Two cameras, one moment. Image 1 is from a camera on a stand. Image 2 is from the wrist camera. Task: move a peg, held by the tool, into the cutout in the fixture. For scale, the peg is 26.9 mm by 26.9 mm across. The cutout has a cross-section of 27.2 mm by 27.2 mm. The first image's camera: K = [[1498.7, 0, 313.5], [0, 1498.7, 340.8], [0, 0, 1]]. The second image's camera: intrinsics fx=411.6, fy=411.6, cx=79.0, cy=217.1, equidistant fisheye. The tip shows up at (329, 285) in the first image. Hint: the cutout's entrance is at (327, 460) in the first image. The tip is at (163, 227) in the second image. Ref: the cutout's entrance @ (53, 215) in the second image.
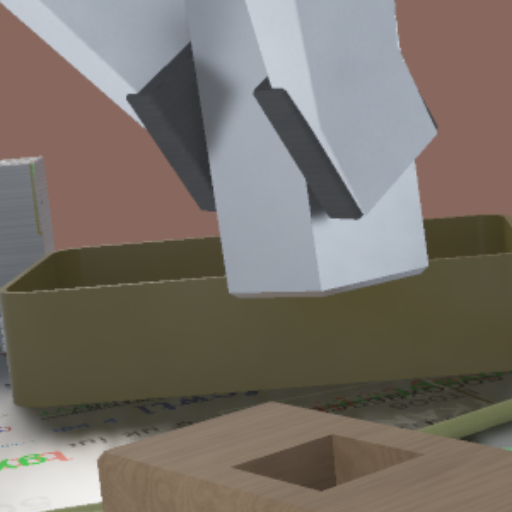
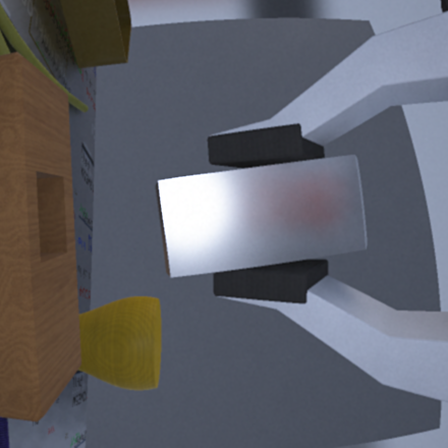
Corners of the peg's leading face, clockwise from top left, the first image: (238, 297), (334, 276), (420, 273), (323, 296)
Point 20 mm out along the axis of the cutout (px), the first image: (318, 361)
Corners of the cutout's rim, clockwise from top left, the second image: (36, 170), (63, 176), (67, 252), (40, 262)
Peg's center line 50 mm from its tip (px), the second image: (319, 206)
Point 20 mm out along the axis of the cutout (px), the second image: (113, 212)
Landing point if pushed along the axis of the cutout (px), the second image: (53, 231)
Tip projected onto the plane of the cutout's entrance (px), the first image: (344, 465)
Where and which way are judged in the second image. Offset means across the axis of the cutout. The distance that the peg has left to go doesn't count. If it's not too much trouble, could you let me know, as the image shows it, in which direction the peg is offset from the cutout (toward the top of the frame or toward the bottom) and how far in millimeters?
Toward the bottom of the frame, 5 mm
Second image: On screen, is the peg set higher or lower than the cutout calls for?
lower
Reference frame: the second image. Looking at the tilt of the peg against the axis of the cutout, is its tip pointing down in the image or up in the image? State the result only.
Down
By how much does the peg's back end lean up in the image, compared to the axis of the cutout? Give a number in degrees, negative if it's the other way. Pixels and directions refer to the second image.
+5
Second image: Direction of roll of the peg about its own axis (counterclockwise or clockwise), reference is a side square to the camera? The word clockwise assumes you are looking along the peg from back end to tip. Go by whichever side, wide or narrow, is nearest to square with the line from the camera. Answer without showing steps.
Counterclockwise
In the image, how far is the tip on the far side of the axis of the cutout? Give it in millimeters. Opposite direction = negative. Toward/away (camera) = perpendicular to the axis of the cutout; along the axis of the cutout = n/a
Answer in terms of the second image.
0
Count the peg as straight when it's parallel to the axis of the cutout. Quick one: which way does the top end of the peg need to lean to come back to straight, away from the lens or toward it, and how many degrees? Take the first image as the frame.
Toward the lens, 4°
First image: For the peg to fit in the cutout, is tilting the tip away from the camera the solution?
Yes
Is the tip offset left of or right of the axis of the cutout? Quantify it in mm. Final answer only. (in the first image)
Right, 3 mm
